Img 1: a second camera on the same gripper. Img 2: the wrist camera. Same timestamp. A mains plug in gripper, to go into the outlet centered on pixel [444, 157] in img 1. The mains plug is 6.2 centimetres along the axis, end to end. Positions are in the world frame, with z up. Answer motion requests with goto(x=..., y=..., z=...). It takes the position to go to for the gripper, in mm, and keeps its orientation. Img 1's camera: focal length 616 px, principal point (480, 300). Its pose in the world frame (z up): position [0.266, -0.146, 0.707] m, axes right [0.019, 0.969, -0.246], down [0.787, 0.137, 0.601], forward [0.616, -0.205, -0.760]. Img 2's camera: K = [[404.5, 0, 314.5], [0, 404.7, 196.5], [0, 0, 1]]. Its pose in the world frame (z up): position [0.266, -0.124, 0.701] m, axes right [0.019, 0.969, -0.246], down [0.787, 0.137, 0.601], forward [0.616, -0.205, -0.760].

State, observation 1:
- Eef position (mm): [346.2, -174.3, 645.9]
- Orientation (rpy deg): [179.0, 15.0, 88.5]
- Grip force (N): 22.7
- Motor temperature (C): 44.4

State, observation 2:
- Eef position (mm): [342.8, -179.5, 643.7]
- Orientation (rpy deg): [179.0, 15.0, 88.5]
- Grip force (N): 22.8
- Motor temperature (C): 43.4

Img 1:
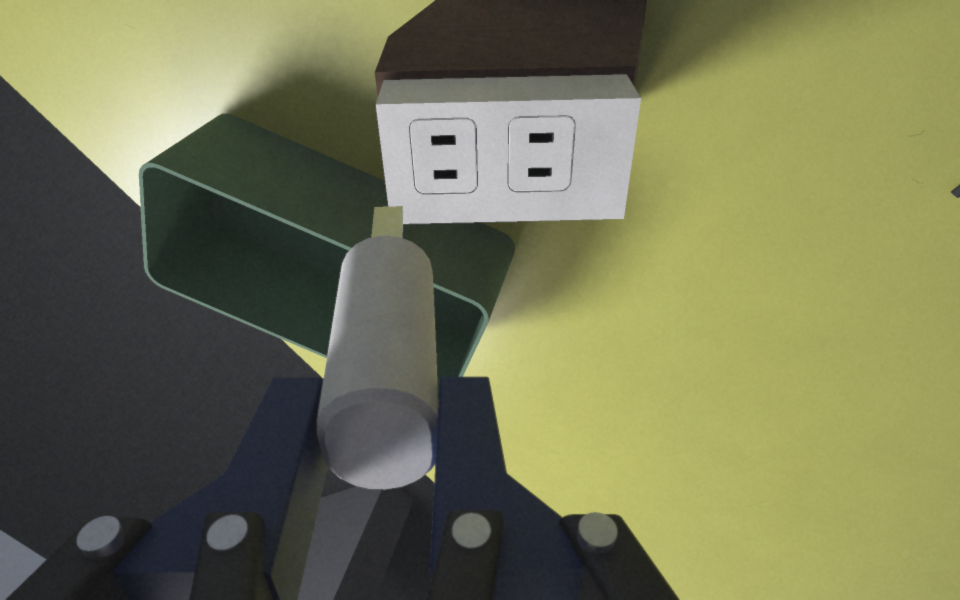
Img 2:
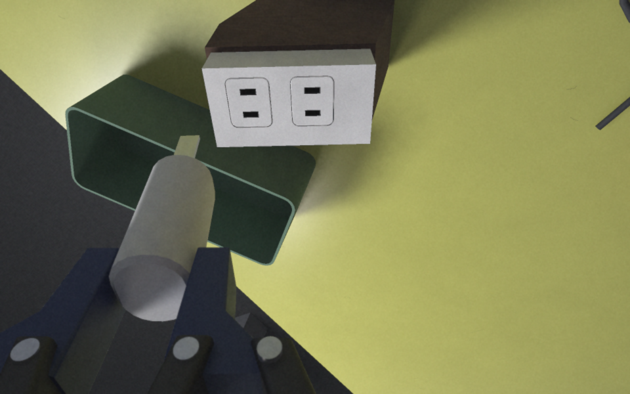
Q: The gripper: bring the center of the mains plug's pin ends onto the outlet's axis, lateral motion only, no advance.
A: goto(x=359.8, y=-170.9, z=641.4)
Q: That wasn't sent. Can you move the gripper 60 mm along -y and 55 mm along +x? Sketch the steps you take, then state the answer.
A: Now at [342.8, -179.5, 643.7]
Move by [55.0, -60.0, 0.0]
x: 342.8 + 55.0 = 397.8
y: -179.5 - 60.0 = -239.5
z: 643.7 + 0.0 = 643.7
Answer: goto(x=397.8, y=-239.5, z=643.7)
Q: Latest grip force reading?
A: 22.8 N
